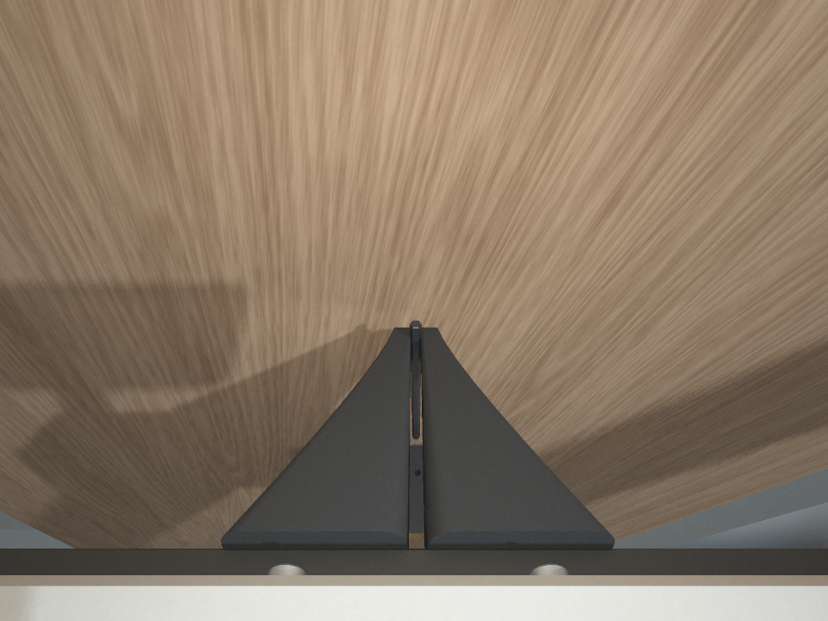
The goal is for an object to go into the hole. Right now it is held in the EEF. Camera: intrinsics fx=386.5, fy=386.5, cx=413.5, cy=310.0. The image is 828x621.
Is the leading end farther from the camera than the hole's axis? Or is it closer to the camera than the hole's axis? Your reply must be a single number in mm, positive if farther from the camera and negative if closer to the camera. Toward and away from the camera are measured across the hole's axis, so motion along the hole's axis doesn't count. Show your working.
Leading end at (416, 436), hole at (417, 472)
Gap along the axis ≈ 57.6 mm
Pushed straight in, it lands at (415, 481)
Its miss has a component of 8.7 px closer to the camera
Scale that way ≈ 1.94 px/mm
Offset = 8.7 / 1.94 = 4.5 mm
=> -4.5
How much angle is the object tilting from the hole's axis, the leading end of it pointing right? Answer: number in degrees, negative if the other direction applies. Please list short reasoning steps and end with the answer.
Leading end at (416, 436)
50 mm back along its center line: (415, 371)
If it were straight, that would be at (416, 372)
The difference has a component of 0.8 px left
At about 3.1 px/mm, that's 0.8 / 3.1 = 0.3 mm
Its rear end leans asin(0.3 / 50) = 0° that way
=> 0
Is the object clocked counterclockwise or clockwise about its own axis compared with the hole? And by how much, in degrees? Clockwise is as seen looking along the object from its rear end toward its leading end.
Can't tell exactly from this view: somewhere between 12° clockwise and 27° counterclockwise. A closer look or another angle would help.
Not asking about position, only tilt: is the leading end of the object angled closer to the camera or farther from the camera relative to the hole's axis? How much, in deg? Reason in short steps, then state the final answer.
If it were straight, the object would be seen about 23° from end-on
It's seen about 23° from end-on
Its rear end leans 23 - 23 = 0°
=> 0°
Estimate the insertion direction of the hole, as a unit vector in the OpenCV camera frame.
[0.00, 0.66, 0.75]
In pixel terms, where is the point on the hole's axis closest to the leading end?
(418, 426)
